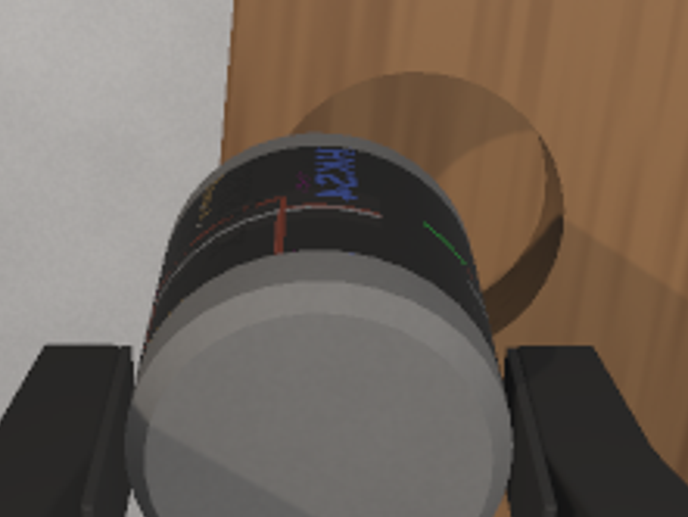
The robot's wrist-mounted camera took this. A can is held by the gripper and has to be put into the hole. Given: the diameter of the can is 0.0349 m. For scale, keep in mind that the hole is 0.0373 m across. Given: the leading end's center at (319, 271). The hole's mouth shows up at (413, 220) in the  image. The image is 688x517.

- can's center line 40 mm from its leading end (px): (318, 461)
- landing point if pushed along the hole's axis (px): (318, 234)
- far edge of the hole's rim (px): (428, 358)
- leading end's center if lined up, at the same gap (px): (421, 256)
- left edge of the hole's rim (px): (262, 239)
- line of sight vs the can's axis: 24.9°
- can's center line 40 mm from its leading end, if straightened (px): (323, 435)

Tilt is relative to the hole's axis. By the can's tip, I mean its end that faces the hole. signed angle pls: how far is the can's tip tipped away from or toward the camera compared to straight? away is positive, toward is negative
-3.7°

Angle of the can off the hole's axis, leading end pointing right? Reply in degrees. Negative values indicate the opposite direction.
1.1
